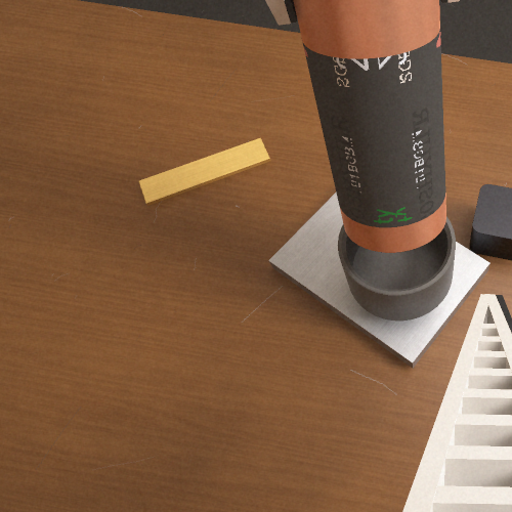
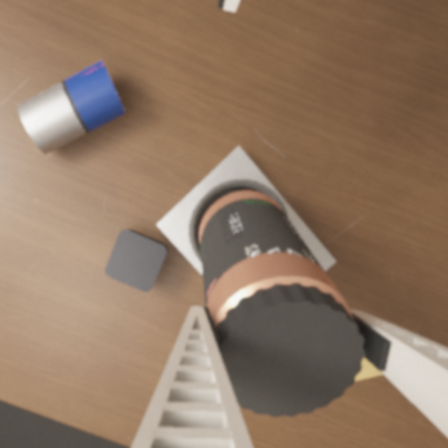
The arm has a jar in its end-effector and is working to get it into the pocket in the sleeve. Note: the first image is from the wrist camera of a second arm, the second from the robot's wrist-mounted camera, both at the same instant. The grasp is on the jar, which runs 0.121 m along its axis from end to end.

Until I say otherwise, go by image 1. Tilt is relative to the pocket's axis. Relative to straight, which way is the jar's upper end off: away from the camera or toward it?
Its upper end is off away from the camera.
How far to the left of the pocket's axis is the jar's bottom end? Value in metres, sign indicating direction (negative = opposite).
-0.0005
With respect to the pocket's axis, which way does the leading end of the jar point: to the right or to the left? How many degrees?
Right, 1 degree
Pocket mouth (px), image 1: [396, 241]
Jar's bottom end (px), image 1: [395, 221]
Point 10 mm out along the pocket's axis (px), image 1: [395, 231]
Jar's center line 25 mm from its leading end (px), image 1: [390, 177]
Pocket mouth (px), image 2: [239, 230]
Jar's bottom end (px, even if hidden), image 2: [242, 233]
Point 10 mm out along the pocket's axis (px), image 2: [241, 231]
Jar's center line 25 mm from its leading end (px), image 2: [248, 250]
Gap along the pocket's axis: 0.0167 m
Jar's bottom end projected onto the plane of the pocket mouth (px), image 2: [238, 233]
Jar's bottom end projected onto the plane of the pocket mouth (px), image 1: [397, 239]
